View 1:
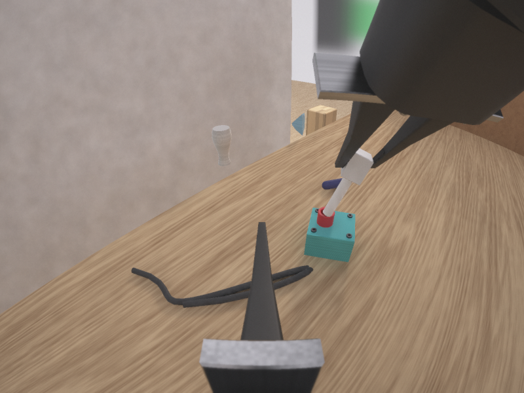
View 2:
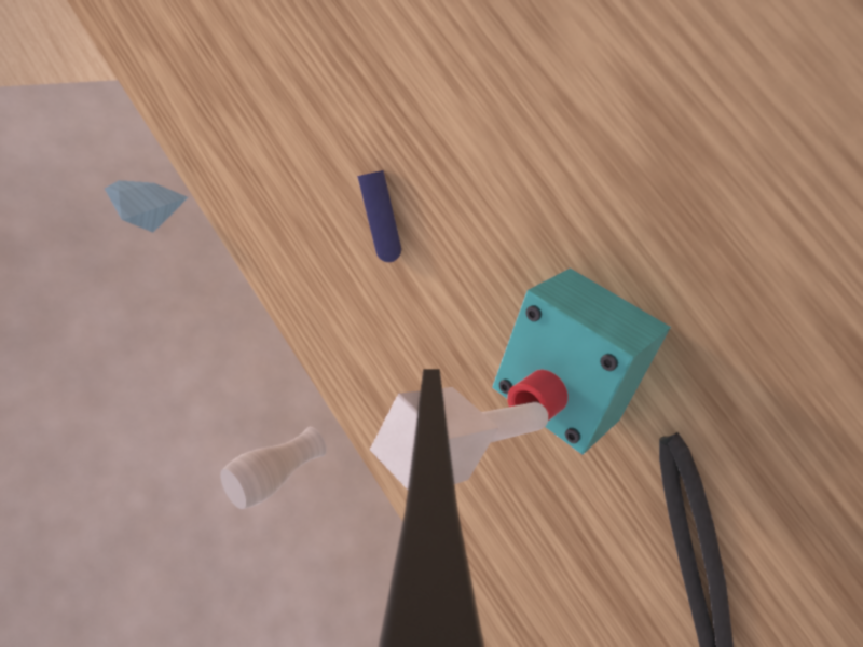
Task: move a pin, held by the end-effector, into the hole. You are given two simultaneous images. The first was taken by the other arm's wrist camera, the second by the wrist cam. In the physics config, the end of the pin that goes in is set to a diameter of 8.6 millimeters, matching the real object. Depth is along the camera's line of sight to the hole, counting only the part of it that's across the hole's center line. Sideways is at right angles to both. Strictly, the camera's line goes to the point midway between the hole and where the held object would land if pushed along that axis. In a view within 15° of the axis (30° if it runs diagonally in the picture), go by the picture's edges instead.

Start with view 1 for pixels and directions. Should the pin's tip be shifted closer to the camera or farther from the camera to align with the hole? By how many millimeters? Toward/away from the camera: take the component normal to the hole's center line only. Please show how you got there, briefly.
View 1: tip at x=326, y=213, hole at x=326, y=211
View 2: tip at x=536, y=416, hole at x=526, y=406
Let g be the gap along the axis, d the offset away from view 1's camera, and s the offset to the right in view 1
s ≈ 0.5 mm
In view 1 it looks -1.8 mm out along the axis: 0.79 g + 0.61 d = -1.8
In view 2 it looks 4.3 mm across the axis (down is positive): -0.93 d - 0.38 s = 4.3
Solving: g = 1.4 mm, d = -4.8 mm
Answer: Farther, 4.8 mm
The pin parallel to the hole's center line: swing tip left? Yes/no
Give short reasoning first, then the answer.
Tip at x=326, y=213
50 mm back along its center line: x=355, y=167
If it were straight, that would be at x=334, y=163
The difference has a component of 21.2 px right
At about 1.26 px/mm, that's 21.2 / 1.26 = 16.8 mm
Its tail end leans asin(16.8 / 50) = 20° that way, so its tip points left
Answer: No
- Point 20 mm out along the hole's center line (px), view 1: x=329, y=193
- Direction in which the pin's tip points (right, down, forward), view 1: [-0.33, 0.76, 0.56]
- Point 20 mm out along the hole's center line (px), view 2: x=489, y=434
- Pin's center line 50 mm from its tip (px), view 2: x=440, y=437
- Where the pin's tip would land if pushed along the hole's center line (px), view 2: x=539, y=414
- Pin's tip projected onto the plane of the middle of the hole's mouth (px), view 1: x=326, y=215
